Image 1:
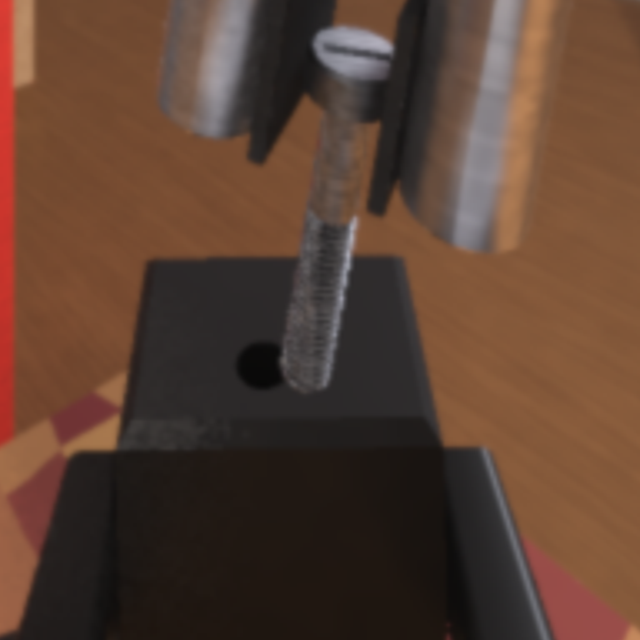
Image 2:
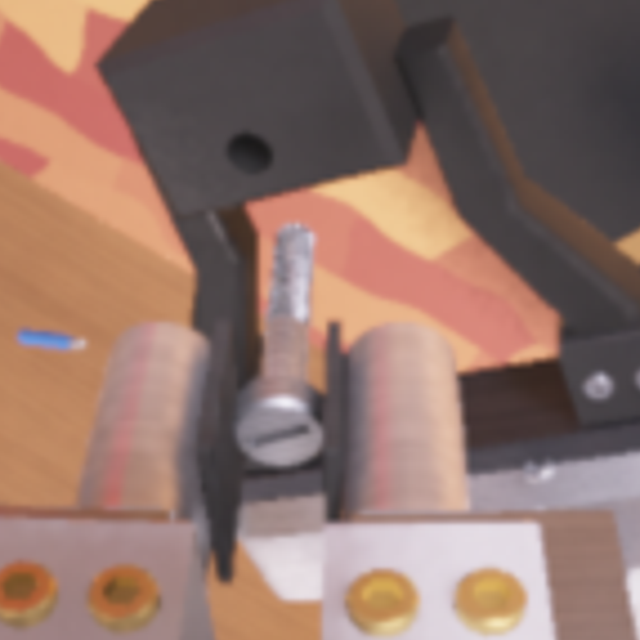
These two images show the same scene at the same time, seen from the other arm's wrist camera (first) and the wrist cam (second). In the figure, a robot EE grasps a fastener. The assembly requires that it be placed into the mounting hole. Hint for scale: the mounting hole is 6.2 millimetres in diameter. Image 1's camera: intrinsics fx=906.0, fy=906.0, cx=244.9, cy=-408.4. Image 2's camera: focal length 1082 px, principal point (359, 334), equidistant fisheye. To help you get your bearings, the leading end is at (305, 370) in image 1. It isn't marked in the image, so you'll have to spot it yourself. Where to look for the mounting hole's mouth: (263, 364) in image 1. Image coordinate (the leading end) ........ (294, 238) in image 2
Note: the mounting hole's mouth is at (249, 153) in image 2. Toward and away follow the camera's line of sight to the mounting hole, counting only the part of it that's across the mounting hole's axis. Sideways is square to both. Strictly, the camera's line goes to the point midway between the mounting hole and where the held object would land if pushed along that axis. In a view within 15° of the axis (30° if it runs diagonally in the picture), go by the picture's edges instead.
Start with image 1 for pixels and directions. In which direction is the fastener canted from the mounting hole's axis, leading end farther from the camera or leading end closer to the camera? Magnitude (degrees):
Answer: 3° farther
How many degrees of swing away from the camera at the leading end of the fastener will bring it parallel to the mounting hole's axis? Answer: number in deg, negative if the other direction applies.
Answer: -3
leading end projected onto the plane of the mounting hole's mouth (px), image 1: (306, 444)
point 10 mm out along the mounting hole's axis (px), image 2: (227, 197)
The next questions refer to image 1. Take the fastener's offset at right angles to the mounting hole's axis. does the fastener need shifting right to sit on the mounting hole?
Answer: no
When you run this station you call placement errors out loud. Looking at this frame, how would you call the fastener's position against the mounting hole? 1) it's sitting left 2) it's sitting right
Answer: 2
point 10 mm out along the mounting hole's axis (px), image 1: (261, 275)
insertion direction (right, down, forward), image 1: [0.02, 1.00, 0.02]
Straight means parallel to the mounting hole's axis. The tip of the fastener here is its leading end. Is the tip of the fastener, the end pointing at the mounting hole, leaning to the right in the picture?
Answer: No
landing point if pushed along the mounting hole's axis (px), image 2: (308, 204)
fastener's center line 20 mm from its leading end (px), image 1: (335, 183)
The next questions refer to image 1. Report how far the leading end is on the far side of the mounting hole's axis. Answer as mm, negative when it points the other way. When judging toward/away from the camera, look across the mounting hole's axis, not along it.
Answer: -9
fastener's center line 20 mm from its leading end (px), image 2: (286, 346)
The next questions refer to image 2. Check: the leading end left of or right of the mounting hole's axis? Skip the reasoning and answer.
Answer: right
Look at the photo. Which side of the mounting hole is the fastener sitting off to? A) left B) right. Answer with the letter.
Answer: B
